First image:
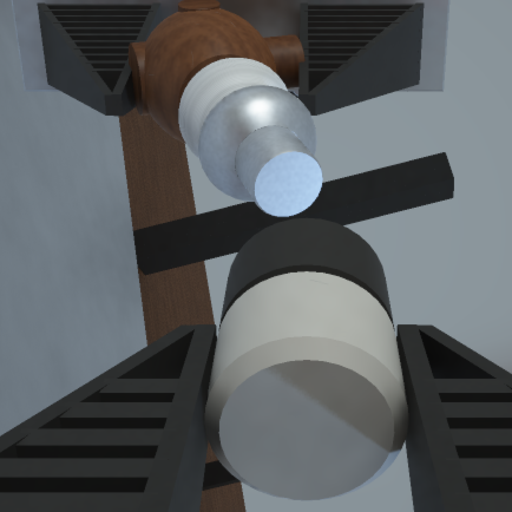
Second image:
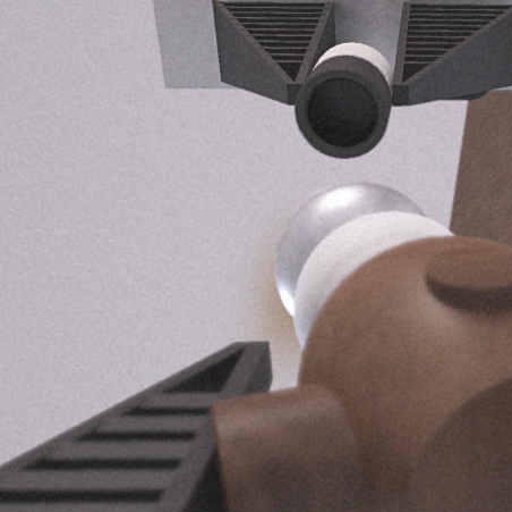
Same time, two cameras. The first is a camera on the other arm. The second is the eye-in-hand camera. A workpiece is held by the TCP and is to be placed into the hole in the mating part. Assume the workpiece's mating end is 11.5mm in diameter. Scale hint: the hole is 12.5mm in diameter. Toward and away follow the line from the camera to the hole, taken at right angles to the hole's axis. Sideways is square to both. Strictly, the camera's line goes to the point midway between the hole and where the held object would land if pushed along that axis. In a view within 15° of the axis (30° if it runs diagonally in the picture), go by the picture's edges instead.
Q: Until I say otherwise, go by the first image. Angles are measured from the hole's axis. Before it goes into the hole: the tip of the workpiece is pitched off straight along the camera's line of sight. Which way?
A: Away from the lens

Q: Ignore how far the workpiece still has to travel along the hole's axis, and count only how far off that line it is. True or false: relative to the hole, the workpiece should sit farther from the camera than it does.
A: False

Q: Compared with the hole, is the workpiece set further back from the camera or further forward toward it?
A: Further back

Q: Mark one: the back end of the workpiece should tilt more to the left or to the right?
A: right

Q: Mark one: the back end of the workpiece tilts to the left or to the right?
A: left
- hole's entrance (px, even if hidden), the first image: (306, 288)
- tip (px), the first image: (288, 184)
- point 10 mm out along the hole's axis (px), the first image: (306, 246)
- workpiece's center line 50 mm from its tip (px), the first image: (206, 76)
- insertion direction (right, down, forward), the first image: [0.00, 0.43, -0.90]
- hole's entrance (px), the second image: (341, 114)
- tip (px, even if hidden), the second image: (330, 225)
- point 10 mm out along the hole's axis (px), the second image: (334, 130)
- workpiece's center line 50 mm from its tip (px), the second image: (461, 400)
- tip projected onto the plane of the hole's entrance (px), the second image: (357, 139)
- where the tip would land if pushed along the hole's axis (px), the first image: (282, 324)

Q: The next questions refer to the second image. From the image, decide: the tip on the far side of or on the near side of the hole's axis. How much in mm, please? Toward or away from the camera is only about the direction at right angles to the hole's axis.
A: far side, 3.2 mm
